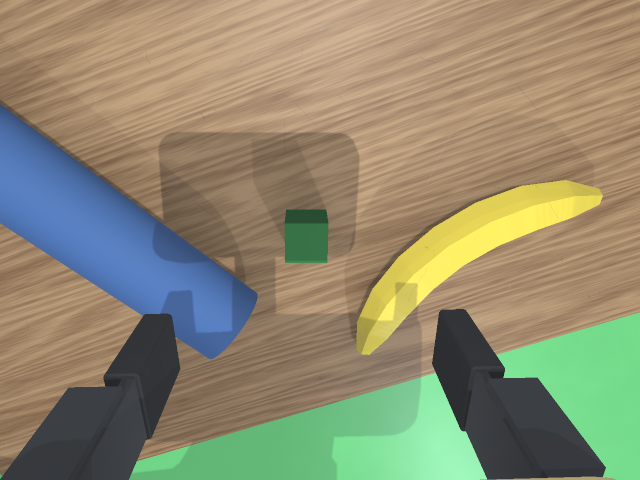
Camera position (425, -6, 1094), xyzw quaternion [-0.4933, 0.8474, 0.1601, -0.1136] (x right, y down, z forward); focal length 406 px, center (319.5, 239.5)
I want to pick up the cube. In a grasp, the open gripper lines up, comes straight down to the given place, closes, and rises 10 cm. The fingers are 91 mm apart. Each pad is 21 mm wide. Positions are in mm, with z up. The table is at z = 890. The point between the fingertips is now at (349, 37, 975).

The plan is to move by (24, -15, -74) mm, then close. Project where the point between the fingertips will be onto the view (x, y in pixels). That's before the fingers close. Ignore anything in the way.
(307, 201)

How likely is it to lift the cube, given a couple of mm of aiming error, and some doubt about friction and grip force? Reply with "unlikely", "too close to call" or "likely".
likely

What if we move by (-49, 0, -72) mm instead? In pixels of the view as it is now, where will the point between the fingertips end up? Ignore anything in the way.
(350, 324)

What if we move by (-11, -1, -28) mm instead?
(321, 317)
